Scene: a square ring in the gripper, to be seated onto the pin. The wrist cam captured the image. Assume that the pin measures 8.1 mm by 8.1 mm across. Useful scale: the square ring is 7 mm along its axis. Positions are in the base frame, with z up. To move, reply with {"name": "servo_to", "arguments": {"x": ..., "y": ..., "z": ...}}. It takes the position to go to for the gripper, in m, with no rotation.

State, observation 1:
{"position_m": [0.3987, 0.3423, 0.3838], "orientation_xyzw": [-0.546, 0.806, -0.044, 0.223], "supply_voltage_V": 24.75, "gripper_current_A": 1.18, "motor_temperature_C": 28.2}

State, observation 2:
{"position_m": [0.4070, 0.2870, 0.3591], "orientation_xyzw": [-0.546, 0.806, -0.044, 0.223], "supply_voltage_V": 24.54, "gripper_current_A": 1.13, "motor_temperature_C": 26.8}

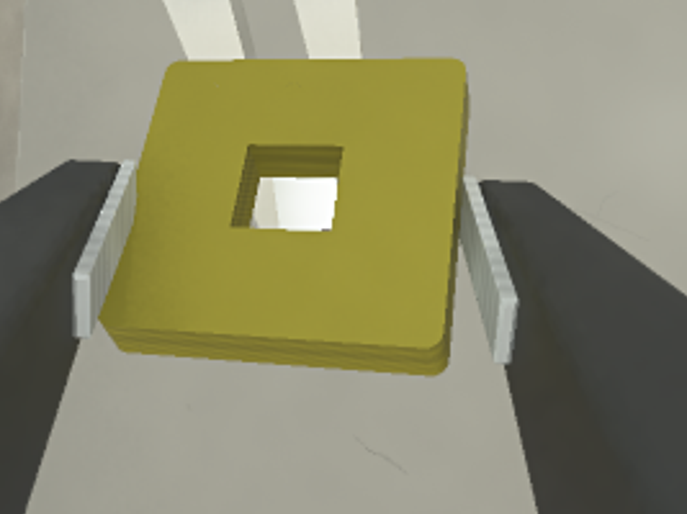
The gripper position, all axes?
[0.4070, 0.2870, 0.3591]
